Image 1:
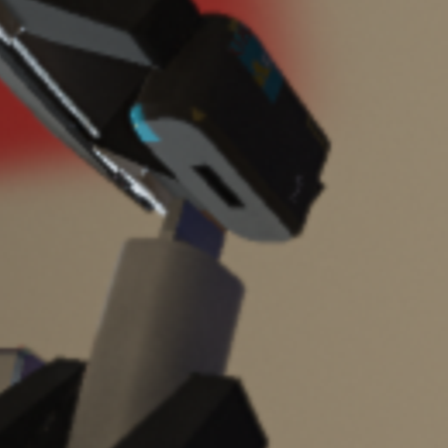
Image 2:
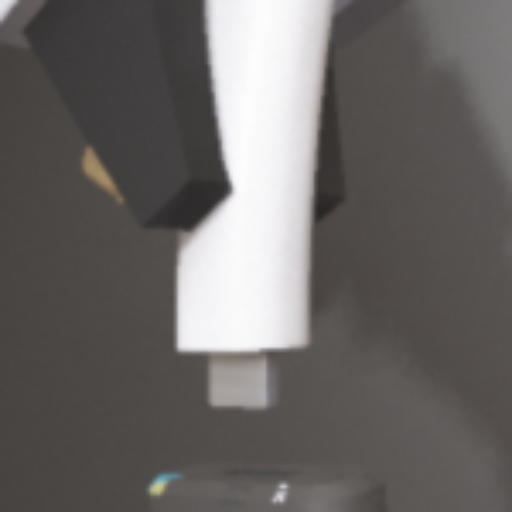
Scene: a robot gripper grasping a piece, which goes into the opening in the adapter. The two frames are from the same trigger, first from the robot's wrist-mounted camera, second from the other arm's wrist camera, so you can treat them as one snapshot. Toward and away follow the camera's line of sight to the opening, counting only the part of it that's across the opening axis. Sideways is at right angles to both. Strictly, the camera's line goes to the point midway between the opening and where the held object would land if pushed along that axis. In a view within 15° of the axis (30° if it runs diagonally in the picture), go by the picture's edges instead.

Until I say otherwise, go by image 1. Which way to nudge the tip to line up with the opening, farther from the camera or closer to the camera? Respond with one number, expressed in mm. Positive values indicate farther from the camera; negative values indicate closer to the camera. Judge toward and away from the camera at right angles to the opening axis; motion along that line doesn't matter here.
6

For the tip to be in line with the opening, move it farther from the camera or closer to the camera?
farther

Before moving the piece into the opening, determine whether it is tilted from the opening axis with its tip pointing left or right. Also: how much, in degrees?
left, 2°
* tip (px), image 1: [199, 217]
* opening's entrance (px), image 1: [219, 187]
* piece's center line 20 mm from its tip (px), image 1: [157, 366]
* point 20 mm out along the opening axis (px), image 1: [174, 322]
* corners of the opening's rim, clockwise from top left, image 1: [191, 166], [208, 165], [246, 207], [229, 207]
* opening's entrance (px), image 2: [262, 472]
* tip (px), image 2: [244, 405]
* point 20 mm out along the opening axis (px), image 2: [251, 303]
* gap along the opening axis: 8 mm
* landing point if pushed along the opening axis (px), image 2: [249, 467]
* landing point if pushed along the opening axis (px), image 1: [218, 166]
